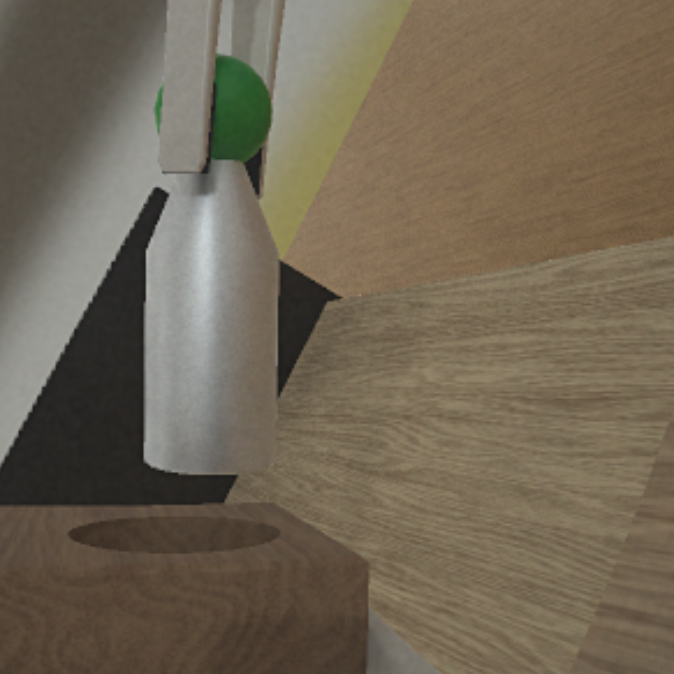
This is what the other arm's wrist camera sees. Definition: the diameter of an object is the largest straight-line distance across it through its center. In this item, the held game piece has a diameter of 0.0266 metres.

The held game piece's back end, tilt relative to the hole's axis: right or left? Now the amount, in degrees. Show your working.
Leading end at (209, 461)
50 mm back along its center line: (212, 213)
If it were straight, that would be at (207, 216)
The difference has a component of 4.7 px right
At about 4.94 px/mm, that's 4.7 / 4.94 = 1.0 mm
Its back end leans asin(1.0 / 50) = 1° that way, so its leading end points left
=> 1 deg right

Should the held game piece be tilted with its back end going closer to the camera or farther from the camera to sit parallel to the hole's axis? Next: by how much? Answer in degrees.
6 deg farther

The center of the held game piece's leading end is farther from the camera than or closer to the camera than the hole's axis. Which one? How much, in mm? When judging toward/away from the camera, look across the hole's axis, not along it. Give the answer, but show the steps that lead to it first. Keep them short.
Leading end at (209, 461), hole at (174, 532)
Gap along the axis ≈ 6.0 mm
Pushed straight in, it lands at (209, 490)
Its miss has a component of 40.8 px farther from the camera
Scale that way ≈ 0.83 px/mm
Offset = 40.8 / 0.83 = 49.2 mm
=> 49.2 mm farther

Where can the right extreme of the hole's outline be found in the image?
(280, 531)

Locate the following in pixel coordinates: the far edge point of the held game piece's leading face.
(208, 449)

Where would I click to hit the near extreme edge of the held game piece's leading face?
(210, 475)

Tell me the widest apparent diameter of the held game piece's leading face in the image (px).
126

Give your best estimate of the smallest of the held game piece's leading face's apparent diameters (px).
26

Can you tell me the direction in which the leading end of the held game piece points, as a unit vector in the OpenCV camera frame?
[-0.01, 1.00, 0.02]

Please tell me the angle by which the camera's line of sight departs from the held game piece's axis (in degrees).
78

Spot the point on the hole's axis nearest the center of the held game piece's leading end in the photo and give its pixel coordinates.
(174, 493)
